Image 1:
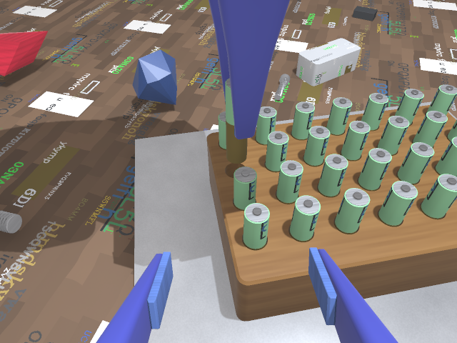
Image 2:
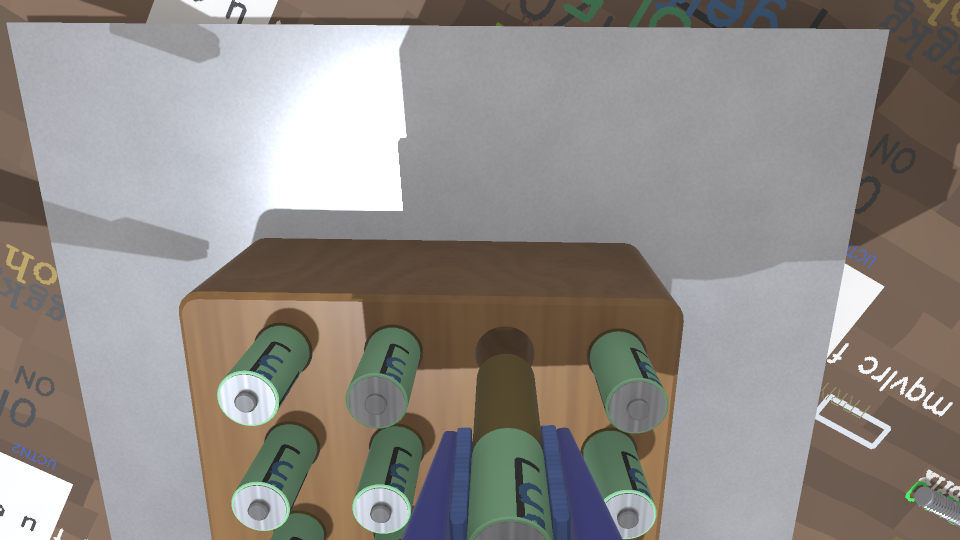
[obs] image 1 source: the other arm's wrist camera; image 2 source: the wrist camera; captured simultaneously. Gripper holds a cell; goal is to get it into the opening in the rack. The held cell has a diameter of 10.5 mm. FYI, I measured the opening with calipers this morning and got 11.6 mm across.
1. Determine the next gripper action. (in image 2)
It's lined up and straight, so guide it straight in.
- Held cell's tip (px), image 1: (236, 157)
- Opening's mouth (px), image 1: (235, 170)
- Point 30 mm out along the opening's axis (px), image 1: (236, 126)
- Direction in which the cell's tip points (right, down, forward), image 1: [0.01, 0.70, 0.72]
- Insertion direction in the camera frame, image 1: [0.02, 0.70, 0.72]
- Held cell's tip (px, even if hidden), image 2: (505, 379)
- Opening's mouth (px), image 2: (504, 353)
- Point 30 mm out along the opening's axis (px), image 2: (507, 439)
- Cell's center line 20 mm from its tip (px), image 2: (507, 441)
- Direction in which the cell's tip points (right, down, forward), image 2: [0.02, -0.31, 0.95]
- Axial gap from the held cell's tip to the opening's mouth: 10 mm
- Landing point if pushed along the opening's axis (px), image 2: (504, 355)
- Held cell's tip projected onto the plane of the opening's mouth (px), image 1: (236, 170)
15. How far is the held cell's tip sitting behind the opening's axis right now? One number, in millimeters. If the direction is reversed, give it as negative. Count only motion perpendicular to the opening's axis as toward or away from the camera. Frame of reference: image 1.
0
